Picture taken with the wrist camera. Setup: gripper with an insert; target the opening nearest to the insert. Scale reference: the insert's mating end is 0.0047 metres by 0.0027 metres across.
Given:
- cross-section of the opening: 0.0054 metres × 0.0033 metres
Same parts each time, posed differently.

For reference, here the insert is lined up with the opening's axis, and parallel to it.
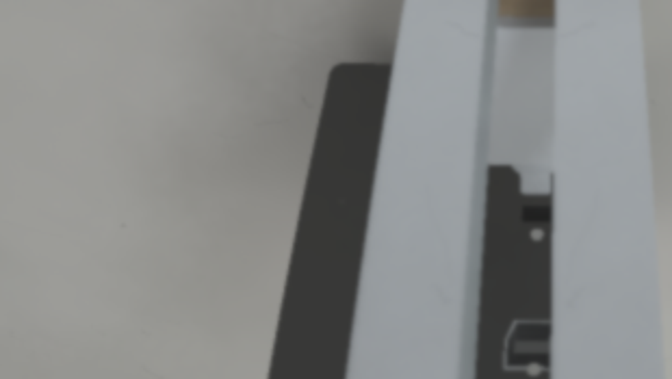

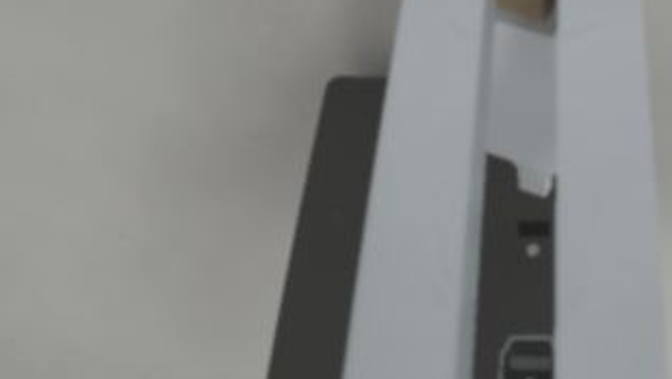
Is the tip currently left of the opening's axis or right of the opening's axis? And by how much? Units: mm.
right, 0.7 mm
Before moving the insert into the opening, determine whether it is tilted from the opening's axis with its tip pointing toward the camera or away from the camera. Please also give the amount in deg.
away, 0.2°
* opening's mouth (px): (533, 228)
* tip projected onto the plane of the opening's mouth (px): (537, 218)

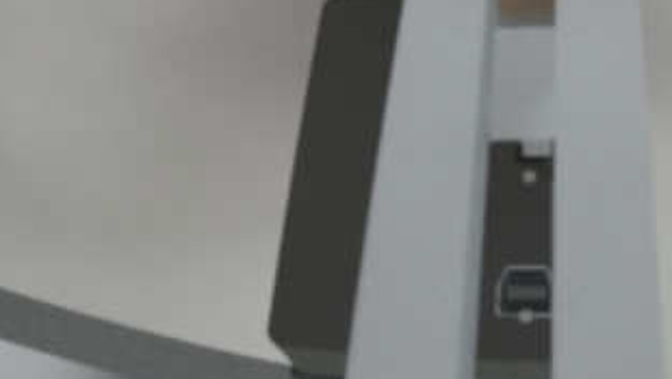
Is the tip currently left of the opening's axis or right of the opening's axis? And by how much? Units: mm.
right, 1.3 mm
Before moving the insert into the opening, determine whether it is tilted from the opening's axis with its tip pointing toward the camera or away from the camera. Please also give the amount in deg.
0.0°
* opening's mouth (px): (530, 154)
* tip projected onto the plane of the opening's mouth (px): (538, 157)

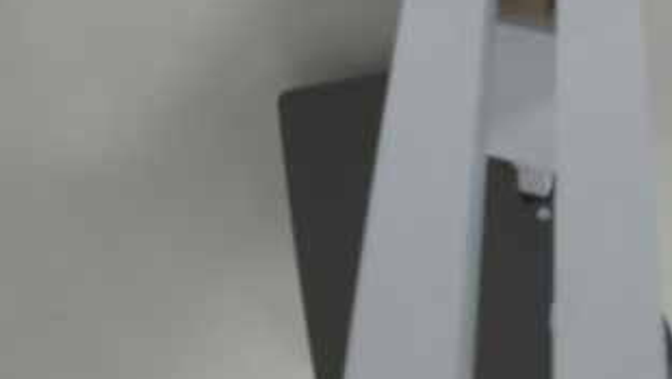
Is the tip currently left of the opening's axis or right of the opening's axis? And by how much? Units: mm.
left, 0.1 mm
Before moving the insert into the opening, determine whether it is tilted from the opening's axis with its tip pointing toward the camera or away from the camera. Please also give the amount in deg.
0.0°
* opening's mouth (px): (536, 193)
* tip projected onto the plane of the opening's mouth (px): (536, 198)

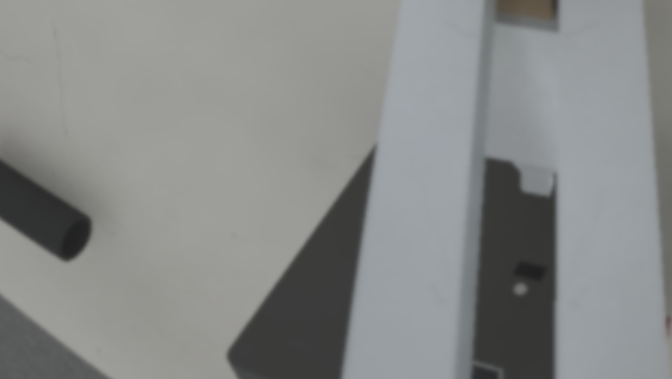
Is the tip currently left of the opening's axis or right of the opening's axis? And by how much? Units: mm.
right, 3.1 mm
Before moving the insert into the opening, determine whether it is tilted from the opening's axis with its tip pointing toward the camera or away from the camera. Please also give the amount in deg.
away, 9.5°
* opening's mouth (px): (530, 270)
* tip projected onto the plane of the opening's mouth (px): (545, 251)

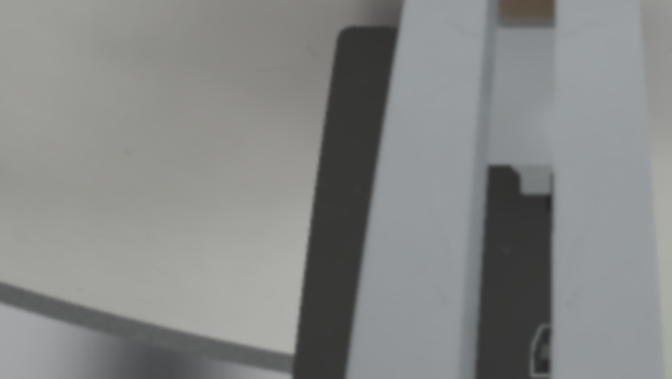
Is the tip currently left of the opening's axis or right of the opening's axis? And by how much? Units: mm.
left, 4.3 mm
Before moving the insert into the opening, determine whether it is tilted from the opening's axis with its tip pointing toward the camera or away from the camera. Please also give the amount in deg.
toward, 11.3°
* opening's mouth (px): (562, 203)
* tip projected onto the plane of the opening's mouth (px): (536, 188)

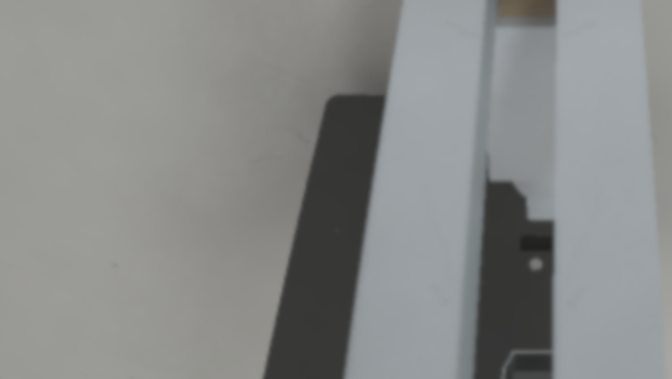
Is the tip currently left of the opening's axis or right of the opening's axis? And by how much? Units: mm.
right, 1.3 mm
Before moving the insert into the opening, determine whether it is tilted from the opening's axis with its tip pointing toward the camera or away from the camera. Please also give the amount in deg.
toward, 2.2°
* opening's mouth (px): (536, 243)
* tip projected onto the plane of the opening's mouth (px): (544, 243)

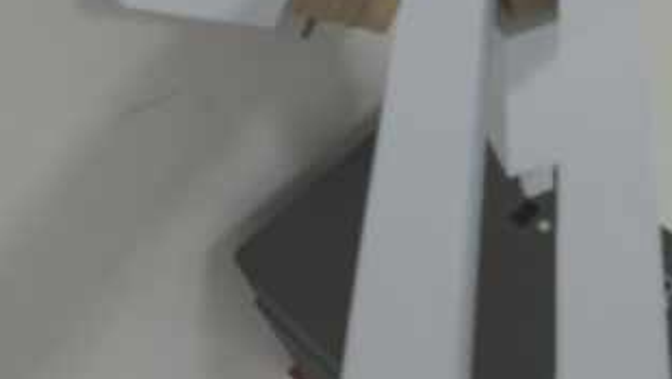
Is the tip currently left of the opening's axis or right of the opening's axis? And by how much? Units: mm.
right, 2.6 mm
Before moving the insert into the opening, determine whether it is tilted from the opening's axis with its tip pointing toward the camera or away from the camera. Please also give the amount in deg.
toward, 1.4°
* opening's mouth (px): (524, 213)
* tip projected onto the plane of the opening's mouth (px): (540, 223)
